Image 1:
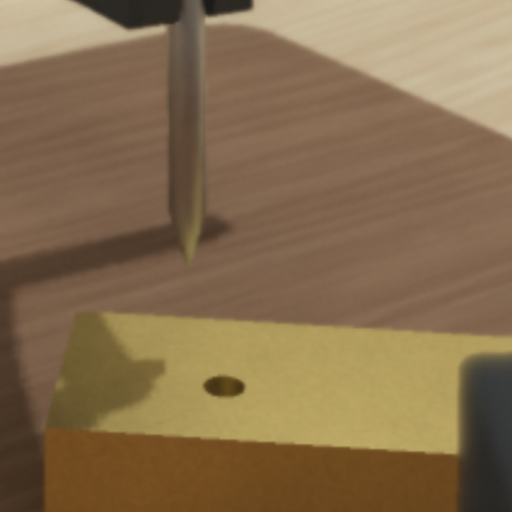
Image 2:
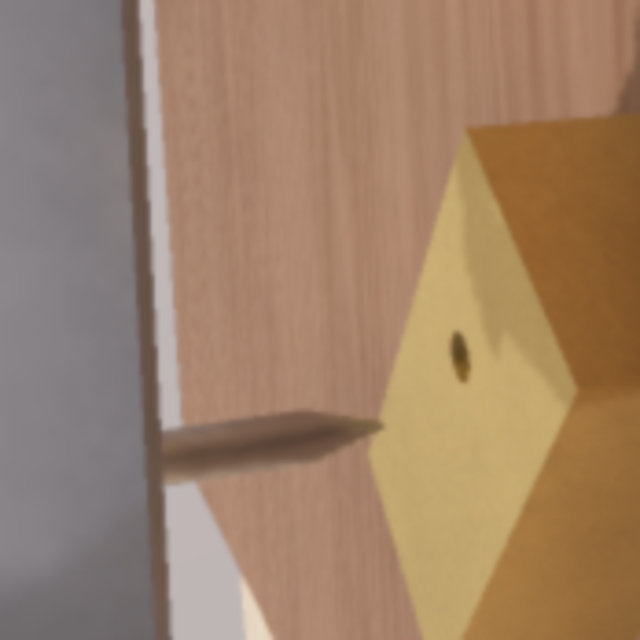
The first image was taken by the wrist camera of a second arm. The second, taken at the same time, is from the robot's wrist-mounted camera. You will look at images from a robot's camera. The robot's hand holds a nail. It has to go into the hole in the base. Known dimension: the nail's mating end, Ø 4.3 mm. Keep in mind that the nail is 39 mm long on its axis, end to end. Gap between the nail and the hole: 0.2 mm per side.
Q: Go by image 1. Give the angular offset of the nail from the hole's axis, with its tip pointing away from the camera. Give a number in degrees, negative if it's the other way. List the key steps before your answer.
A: If it were straight, the nail would be seen about 64° from end-on
It's seen about 68° from end-on
Its tail end leans 68 - 64 = 4° further from the camera, so its tip points nearer to the camera
=> -4
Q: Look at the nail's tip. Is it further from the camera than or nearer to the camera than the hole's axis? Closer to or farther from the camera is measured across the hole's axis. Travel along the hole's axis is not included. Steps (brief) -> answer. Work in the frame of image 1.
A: Image 1: tip at (188, 264), hole at (224, 386)
Image 2: tip at (383, 425), hole at (460, 356)
Let g be the gap along the axis, d the offset away from image 1's camera, and s the offset to the right in image 1
s ≈ -4.5 mm
In image 1 it looks 13.2 mm out along the axis: 0.86 g + 0.5 d + 0.01 s = 13.2
In image 2 it looks 4.8 mm across the axis (down is positive): 0.82 d + 0.57 s = 4.8
Solving: g = 10.2 mm, d = 9.0 mm
=> further
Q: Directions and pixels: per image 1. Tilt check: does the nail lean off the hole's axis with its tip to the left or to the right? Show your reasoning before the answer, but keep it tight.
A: Tip at (188, 264)
20 mm back along its center line: (186, 92)
If it were straight, that would be at (194, 97)
The difference has a component of 8.3 px to the left
At about 9.23 px/mm, that's 8.3 / 9.23 = 0.9 mm
Its tail end leans asin(0.9 / 20) = 3° that way, so its tip points to the right
=> right
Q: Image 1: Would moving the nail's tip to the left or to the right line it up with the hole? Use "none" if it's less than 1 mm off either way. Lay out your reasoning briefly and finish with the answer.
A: Tip at (188, 264), hole at (224, 386)
Gap along the axis ≈ 10.1 mm
Pushed straight in, it lands at (185, 344)
Its miss has a component of 40.6 px to the left
Scale that way ≈ 8.99 px/mm
Offset = 40.6 / 8.99 = 4.5 mm
=> right
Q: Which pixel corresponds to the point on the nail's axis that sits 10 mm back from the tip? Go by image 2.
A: (263, 443)
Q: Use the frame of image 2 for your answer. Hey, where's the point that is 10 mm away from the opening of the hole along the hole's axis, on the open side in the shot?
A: (348, 367)
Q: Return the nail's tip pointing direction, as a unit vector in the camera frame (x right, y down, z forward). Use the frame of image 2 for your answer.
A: [0.98, -0.10, 0.16]
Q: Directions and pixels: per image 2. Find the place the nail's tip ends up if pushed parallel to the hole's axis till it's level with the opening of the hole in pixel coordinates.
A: (505, 413)
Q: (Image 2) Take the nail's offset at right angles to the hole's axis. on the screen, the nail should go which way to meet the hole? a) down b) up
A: b
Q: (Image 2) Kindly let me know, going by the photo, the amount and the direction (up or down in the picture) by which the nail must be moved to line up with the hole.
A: Up, 5.0 mm
